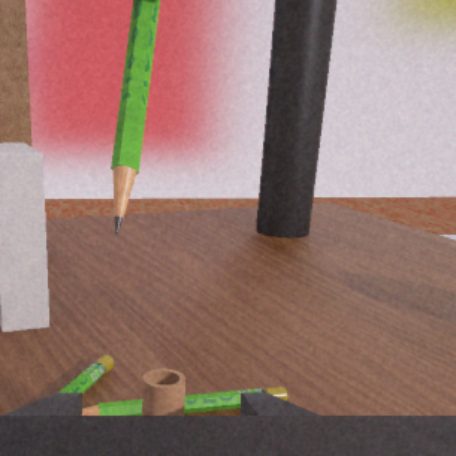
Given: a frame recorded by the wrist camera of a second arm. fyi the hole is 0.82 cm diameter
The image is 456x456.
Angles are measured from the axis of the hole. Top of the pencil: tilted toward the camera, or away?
Away
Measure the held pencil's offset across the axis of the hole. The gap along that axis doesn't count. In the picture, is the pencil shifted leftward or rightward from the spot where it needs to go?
It's shifted leftward.
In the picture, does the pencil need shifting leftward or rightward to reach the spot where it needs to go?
It needs shifting rightward.
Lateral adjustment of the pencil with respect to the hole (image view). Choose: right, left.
Right
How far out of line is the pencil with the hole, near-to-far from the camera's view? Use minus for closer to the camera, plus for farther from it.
+2.9 mm
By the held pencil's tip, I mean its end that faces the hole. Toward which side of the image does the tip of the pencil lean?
Left
